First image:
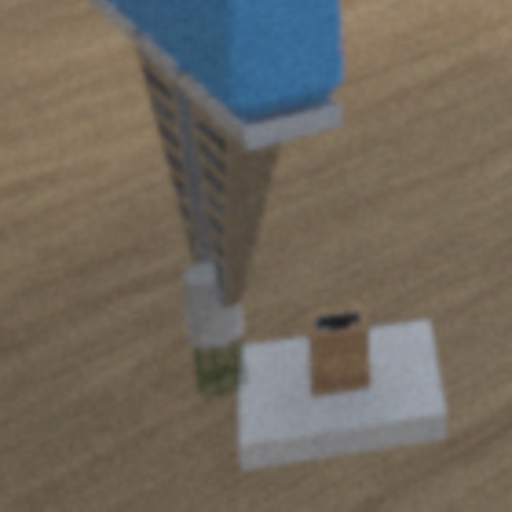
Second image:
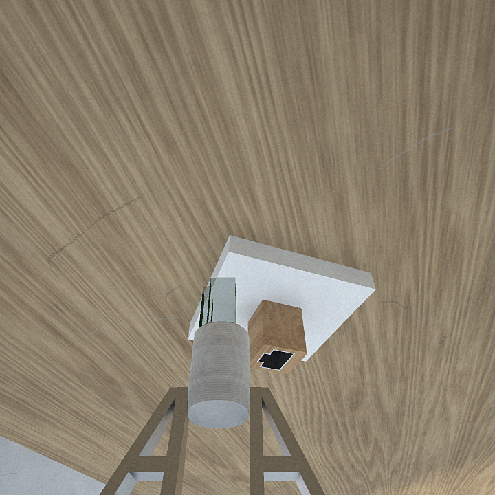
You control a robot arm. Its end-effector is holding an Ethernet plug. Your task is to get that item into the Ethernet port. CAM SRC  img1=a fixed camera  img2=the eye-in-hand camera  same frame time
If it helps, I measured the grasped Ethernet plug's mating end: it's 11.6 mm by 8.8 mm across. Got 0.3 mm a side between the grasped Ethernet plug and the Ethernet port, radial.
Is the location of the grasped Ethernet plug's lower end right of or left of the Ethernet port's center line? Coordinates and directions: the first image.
left

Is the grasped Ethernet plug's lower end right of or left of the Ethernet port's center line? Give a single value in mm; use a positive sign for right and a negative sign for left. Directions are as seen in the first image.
-31

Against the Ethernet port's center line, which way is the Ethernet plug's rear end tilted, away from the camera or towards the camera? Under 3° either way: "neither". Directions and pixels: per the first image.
neither

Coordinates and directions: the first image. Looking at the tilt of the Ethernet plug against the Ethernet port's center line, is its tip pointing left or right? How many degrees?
right, 3°

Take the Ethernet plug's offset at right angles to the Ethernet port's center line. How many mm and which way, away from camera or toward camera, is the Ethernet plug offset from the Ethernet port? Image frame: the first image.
29 mm toward the camera.

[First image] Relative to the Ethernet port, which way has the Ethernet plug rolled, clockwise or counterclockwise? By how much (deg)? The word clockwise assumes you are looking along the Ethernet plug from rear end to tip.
counterclockwise, 20°

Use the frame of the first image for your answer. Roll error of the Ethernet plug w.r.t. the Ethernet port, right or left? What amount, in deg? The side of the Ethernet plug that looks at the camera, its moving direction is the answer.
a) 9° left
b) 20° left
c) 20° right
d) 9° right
c
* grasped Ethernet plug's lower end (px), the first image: (223, 386)
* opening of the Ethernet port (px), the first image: (337, 320)
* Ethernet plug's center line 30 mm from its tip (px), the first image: (210, 285)
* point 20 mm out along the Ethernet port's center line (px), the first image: (334, 256)
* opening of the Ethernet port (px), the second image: (276, 360)
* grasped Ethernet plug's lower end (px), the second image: (223, 291)
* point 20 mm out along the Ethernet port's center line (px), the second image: (280, 419)
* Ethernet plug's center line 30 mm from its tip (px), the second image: (219, 397)
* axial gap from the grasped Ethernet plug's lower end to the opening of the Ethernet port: 1 mm
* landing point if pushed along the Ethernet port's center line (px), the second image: (224, 290)
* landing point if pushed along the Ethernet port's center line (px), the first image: (223, 388)

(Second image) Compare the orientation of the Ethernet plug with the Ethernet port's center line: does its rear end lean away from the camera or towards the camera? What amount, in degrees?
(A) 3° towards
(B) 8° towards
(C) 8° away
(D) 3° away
A

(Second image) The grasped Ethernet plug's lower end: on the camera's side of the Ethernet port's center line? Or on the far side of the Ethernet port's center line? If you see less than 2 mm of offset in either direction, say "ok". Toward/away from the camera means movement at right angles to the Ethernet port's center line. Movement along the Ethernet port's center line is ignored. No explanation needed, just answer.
camera's side

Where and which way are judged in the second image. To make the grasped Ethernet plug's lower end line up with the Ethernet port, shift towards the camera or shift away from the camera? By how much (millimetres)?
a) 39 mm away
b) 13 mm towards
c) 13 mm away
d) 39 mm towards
a
